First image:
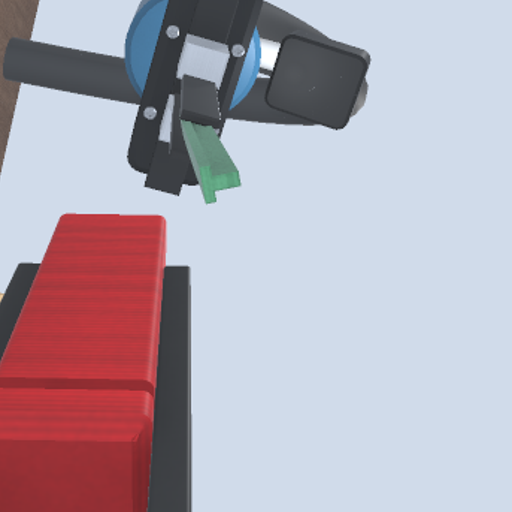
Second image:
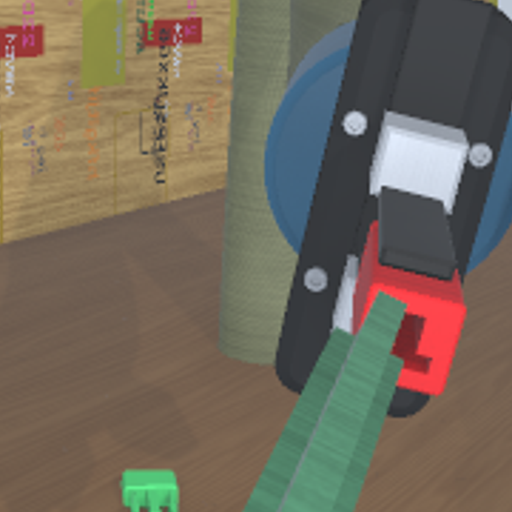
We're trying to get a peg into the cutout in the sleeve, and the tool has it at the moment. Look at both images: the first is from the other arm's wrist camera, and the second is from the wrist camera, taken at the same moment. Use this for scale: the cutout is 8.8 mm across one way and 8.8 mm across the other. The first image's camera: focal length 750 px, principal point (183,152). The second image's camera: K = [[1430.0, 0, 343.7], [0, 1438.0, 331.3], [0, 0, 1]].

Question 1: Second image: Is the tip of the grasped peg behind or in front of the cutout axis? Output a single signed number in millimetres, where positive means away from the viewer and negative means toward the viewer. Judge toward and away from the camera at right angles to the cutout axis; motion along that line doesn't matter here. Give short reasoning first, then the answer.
The second image: tip at (377,328), cutout at (407,341)
The first image: tip at (221,182), cutout at (113,261)
Let g be the gap along the axis, d the offset away from the second image's camera, and s the offset to the right in the second image
s ≈ -3.8 mm
In the second image it looks -1.6 mm out along the axis: 0.3 g + 0.95 d + 0.03 s = -1.6
In the first image it looks 21.5 mm out along the axis: 0.45 g + 0.08 d + 0.89 s = 21.5
Solving: g = 58.9 mm, d = -20.2 mm
So: -20.2

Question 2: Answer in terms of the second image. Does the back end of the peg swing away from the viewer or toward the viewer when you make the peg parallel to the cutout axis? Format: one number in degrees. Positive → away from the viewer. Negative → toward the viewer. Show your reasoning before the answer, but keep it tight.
Tip at (377,328)
30 mm back along its center line: (332,436)
If it were straight, that would be at (377,428)
The difference has a component of 8.2 px away from the viewer
At about 10.46 px/mm, that's 8.2 / 10.46 = 0.8 mm
Its back end leans asin(0.8 / 30) = 2° that way, so its tip points toward the viewer
So: -2

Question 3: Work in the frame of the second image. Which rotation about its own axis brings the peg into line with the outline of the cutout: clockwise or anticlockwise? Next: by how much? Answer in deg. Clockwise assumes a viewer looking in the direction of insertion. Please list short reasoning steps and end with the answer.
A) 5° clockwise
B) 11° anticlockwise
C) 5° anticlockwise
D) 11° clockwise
Across its tip, its midline runs from (346,313) to (408,344)
Matched to the cutout, that would run from (344,319) to (410,338)
So it's rolled about 11° clockwise
So: B

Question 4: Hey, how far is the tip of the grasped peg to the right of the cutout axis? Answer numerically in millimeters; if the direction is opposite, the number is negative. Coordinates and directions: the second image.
-3.8
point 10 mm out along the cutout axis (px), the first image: (119,233)
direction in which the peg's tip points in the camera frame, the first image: [0.06, 0.19, -0.98]
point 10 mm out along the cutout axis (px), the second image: (408,362)
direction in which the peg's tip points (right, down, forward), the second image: [0.16, -0.32, 0.93]
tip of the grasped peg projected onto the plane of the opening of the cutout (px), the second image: (377,212)
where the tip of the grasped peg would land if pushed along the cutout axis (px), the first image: (237,321)
